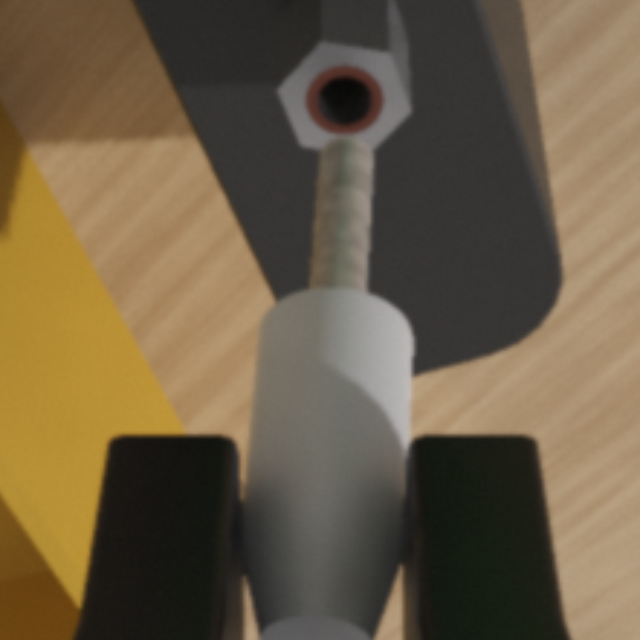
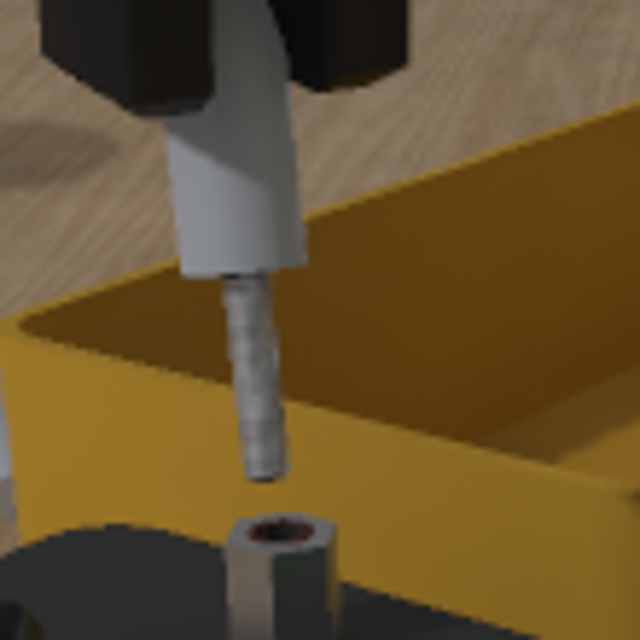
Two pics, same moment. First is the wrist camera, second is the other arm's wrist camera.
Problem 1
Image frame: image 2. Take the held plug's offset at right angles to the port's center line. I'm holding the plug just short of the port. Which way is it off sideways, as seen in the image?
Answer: Left.

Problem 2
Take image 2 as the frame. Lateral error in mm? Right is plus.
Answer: -0.9 mm

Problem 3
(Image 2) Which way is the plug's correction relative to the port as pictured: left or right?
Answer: Right

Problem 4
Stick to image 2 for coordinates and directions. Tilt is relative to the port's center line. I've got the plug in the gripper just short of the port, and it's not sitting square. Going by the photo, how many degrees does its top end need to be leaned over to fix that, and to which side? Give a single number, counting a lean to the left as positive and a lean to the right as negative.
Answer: -3°

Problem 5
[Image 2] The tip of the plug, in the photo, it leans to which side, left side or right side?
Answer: right

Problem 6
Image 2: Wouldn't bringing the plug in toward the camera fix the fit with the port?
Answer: Yes

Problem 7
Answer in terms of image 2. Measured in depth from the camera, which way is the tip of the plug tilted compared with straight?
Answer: Toward the camera

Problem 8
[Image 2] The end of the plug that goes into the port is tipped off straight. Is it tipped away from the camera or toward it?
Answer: toward
